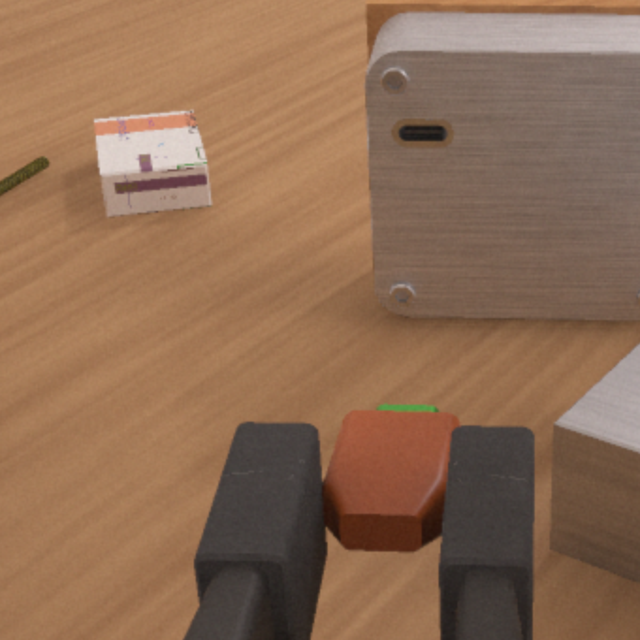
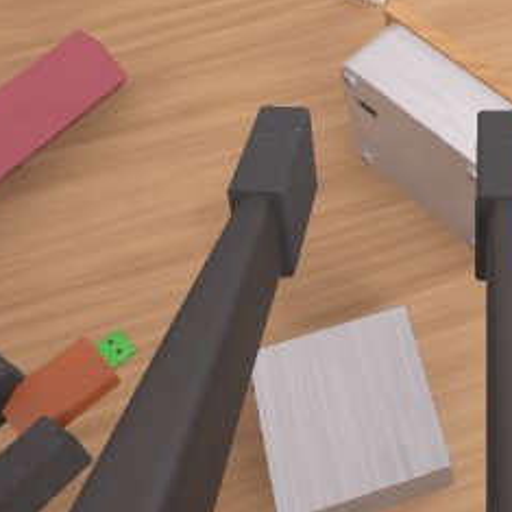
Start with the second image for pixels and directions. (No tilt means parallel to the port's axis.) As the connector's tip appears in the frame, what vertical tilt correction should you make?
Tip tilted up
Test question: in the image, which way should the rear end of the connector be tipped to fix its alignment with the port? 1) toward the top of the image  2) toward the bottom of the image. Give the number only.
2
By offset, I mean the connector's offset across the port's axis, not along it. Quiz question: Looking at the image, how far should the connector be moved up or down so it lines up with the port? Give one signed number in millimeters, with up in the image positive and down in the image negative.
+4.7 mm
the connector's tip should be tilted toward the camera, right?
yes
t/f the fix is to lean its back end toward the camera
false
